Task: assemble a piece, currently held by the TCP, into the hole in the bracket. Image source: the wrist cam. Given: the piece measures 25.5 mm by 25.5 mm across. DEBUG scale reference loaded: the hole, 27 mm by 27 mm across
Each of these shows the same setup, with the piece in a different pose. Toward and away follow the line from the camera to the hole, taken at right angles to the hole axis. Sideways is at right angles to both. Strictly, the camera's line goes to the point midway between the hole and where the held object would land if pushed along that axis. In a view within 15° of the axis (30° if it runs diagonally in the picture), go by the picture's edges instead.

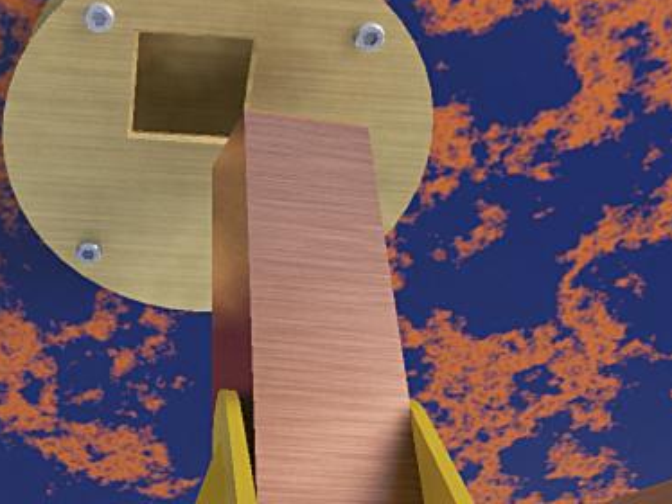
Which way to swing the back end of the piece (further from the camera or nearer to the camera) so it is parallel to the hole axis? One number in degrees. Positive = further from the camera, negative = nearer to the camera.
-29
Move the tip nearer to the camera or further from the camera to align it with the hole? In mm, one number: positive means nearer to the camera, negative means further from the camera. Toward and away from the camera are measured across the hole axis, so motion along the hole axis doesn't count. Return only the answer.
6.3
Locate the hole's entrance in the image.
[191, 89]

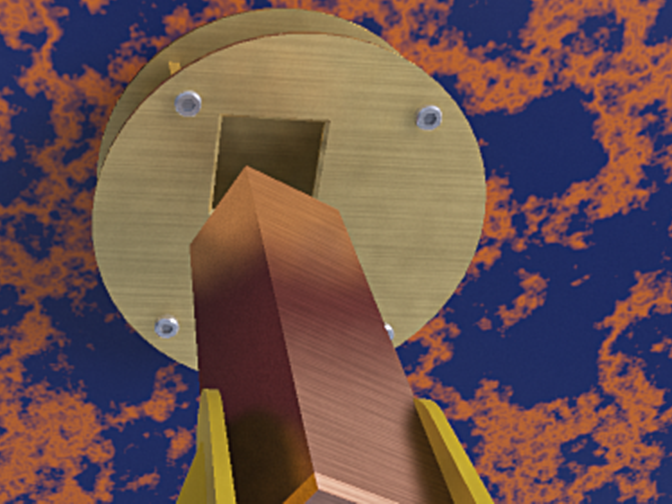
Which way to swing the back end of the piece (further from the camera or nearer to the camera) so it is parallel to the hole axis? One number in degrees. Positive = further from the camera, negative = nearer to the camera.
-6
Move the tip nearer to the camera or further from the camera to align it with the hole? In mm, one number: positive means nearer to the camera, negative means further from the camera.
3.0
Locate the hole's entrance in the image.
[268, 168]

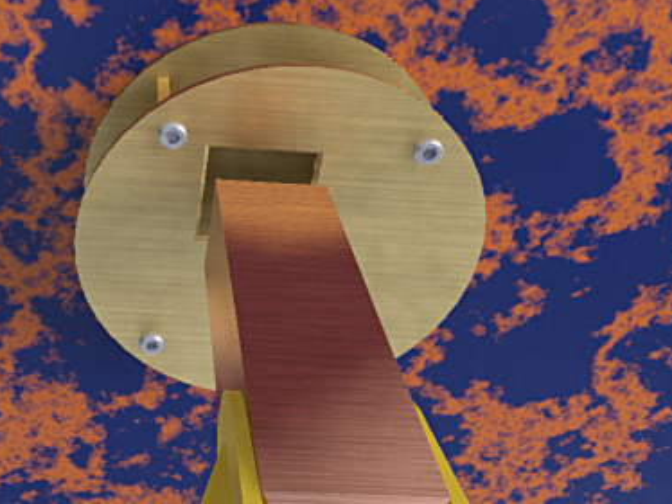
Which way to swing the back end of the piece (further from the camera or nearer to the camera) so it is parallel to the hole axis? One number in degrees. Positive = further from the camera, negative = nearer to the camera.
0
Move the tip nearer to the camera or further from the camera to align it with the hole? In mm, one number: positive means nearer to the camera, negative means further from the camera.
0.0
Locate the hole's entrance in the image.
[256, 197]

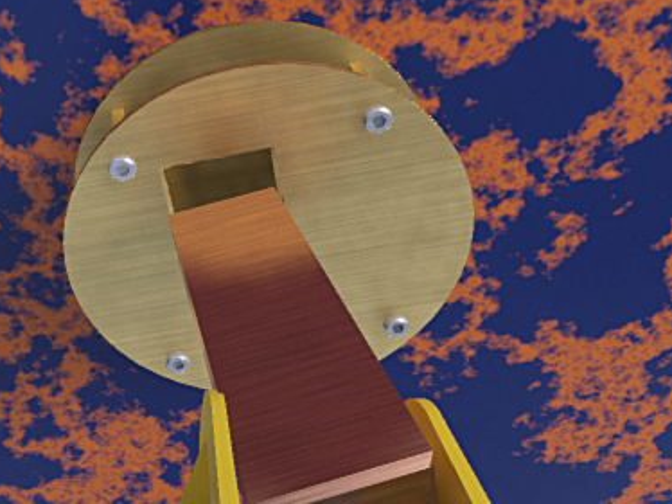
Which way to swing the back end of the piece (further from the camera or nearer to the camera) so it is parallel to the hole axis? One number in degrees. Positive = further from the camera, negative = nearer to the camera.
4
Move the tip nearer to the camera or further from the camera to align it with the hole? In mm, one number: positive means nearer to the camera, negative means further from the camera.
2.4
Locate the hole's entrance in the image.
[225, 205]

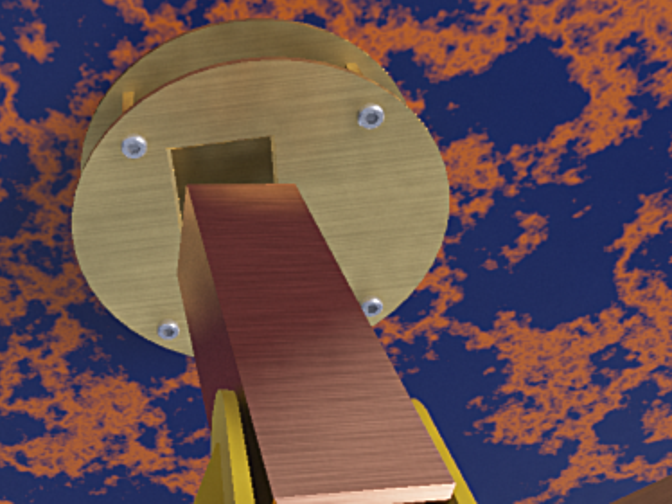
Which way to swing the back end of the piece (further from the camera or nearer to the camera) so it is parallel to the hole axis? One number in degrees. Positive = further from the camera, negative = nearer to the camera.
0
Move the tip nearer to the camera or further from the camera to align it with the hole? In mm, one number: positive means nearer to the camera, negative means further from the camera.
-6.9
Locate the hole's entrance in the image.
[225, 186]

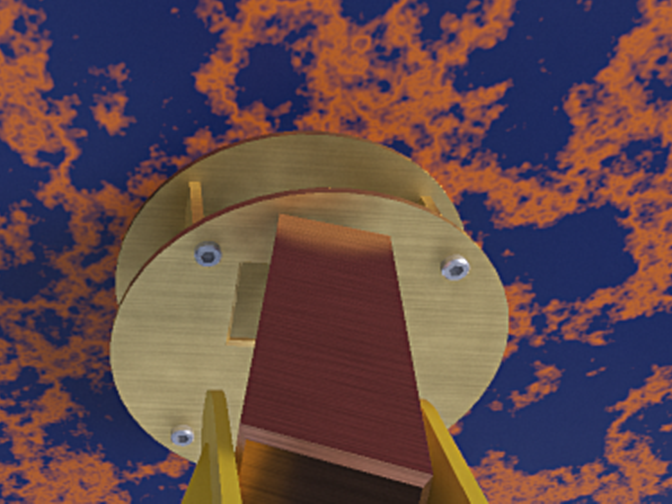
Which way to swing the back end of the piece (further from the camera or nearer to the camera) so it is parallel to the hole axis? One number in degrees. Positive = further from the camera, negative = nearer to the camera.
17
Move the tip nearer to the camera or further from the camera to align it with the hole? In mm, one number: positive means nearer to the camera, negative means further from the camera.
-15.2
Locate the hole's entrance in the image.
[287, 307]
